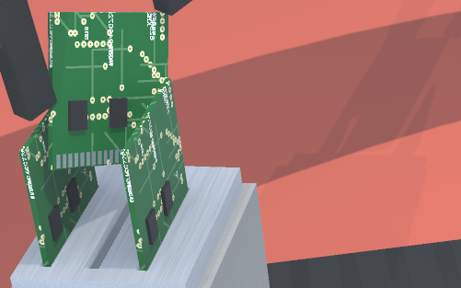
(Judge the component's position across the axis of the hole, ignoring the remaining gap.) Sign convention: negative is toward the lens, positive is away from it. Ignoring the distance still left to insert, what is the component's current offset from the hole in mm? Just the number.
2

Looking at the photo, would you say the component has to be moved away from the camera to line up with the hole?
No

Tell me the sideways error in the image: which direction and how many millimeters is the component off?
Right, 1 mm

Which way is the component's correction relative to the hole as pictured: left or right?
Left

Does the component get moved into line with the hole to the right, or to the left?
left

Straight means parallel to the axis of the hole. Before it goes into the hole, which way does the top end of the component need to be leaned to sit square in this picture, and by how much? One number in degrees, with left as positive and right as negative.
10.3°

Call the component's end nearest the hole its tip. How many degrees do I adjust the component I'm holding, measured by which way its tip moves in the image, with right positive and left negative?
10.3°

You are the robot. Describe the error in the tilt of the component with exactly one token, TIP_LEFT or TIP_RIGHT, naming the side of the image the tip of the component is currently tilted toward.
TIP_LEFT

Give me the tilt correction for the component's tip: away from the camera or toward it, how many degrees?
Away from the camera, 22.5°

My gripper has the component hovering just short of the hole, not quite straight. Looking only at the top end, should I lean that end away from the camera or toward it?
Toward the camera.

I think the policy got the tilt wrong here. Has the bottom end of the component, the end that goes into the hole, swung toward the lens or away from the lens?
toward
